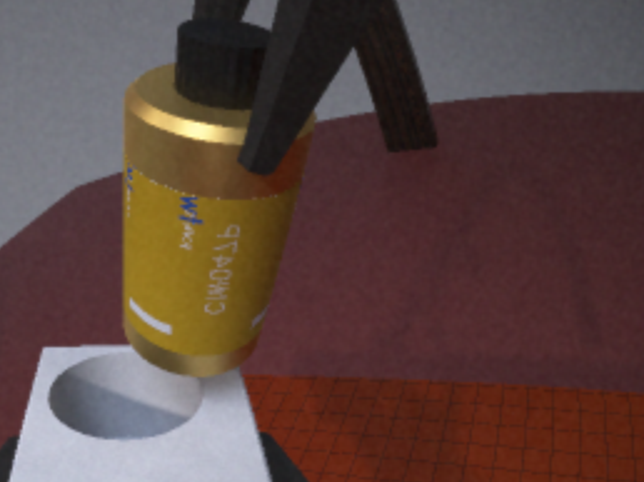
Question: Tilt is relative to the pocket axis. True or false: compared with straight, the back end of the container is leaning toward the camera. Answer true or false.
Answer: true

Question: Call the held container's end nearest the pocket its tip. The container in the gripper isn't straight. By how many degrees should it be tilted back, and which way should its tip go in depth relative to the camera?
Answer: 20.2°, tip toward the camera

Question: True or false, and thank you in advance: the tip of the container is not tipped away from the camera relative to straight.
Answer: False

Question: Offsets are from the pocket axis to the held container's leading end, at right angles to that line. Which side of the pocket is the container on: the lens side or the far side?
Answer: the far side

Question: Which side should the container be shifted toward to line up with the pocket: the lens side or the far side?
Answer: the lens side

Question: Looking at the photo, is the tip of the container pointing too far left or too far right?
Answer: It's pointing too far left.

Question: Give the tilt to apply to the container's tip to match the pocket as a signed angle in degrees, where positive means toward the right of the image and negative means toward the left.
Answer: +2.5°

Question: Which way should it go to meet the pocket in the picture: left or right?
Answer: Left

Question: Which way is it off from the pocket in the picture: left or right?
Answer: Right

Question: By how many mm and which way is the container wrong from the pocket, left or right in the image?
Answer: 17.3 mm right
